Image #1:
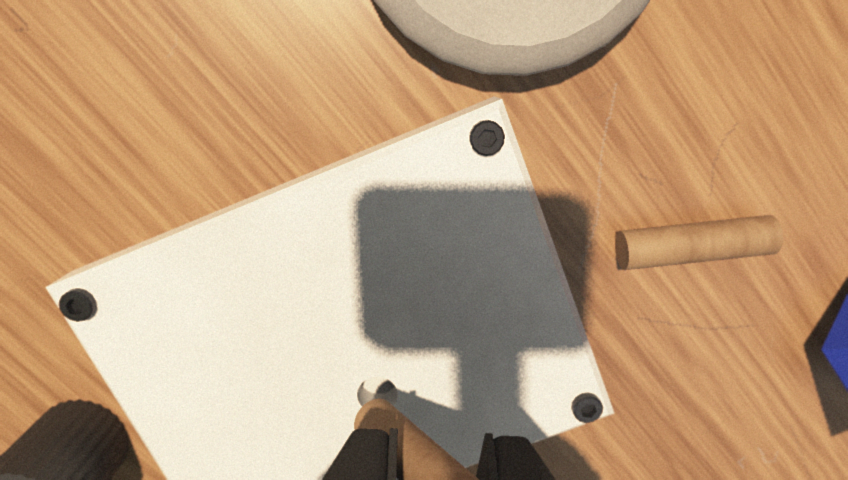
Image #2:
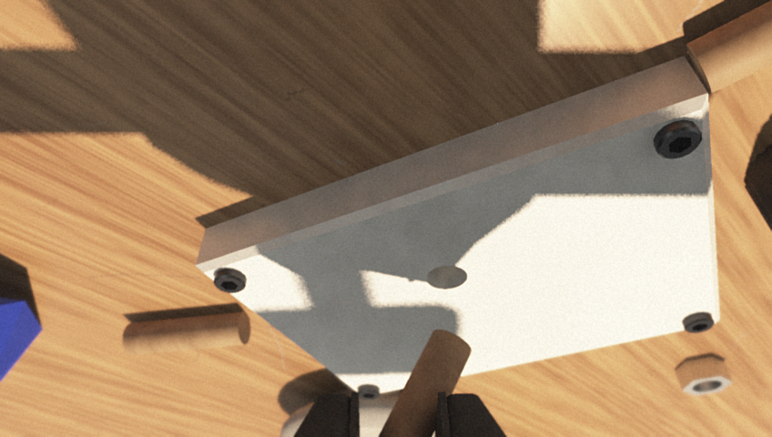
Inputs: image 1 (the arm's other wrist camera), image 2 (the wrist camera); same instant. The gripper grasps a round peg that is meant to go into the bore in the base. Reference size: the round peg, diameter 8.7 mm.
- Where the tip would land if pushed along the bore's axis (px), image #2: (446, 284)
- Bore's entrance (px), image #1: (377, 395)
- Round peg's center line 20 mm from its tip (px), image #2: (406, 433)
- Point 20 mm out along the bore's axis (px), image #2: (454, 364)
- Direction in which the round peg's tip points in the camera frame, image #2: [0.48, -0.73, 0.49]

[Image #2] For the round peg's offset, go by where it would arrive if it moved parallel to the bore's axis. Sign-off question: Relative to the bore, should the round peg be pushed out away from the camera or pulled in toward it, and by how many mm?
In toward the camera, 2.7 mm

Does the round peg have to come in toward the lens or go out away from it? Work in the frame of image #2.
in
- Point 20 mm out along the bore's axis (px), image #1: (373, 451)
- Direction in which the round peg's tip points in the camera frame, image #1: [-0.52, -0.17, 0.84]
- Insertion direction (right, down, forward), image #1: [-0.04, -0.28, 0.96]
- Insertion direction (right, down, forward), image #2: [0.00, -0.76, 0.65]
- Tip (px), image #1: (374, 420)

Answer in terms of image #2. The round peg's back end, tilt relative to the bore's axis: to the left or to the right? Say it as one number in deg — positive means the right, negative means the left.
-29

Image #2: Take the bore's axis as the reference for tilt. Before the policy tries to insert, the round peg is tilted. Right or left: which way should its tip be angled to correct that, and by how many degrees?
Left, 29 degrees
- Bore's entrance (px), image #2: (446, 277)
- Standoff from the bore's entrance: 13.9 mm
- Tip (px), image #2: (451, 342)
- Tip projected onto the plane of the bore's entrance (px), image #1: (377, 383)

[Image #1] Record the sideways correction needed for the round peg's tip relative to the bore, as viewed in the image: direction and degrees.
Right, 29°
